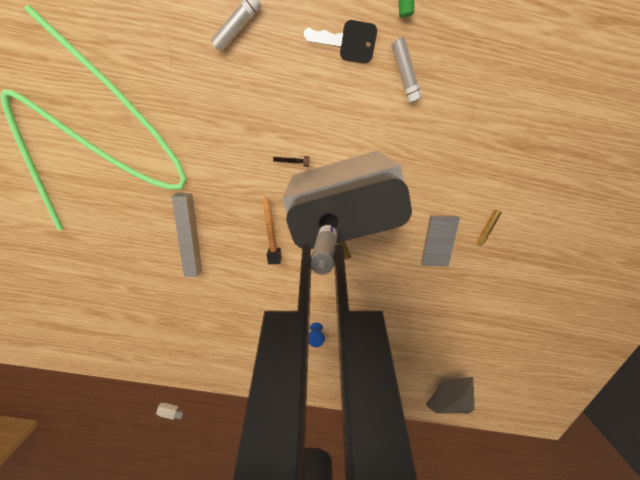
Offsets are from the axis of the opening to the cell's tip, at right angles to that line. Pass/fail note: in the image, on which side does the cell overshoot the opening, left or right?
Left
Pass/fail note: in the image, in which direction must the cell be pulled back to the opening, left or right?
Right
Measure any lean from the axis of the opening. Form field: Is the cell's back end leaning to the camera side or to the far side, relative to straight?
The back end leans 6° to the camera side.
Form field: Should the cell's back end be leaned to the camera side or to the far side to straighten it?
The back end should be leaned 6° to the far side.
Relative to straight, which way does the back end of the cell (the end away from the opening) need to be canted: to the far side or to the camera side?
Far side
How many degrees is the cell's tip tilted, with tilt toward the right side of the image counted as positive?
4°
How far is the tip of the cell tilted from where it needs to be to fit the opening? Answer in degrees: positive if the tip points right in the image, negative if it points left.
+4°
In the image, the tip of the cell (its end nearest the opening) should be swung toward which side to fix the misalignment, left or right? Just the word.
left
